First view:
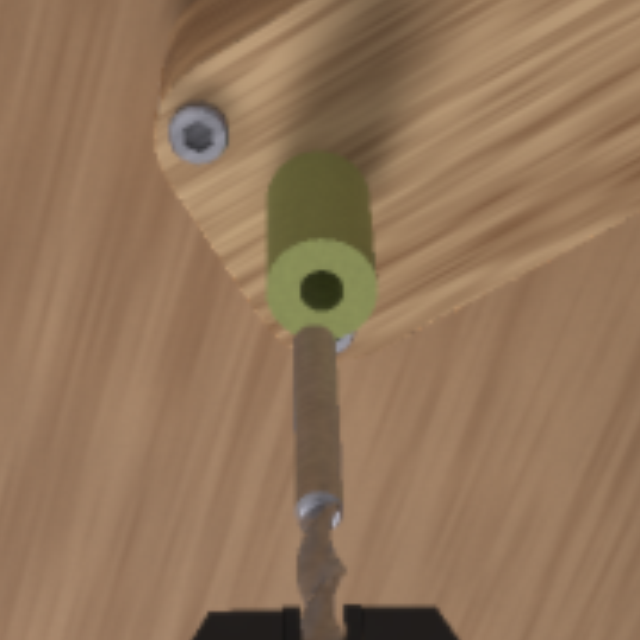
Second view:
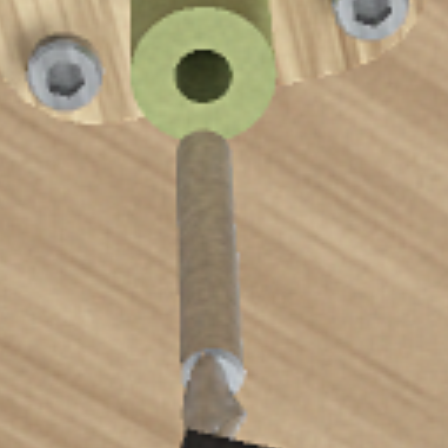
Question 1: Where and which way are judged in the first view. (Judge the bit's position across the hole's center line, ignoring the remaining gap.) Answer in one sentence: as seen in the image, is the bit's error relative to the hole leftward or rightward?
Its error is leftward.
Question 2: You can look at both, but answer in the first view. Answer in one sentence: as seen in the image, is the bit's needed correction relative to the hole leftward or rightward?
Its needed correction is rightward.
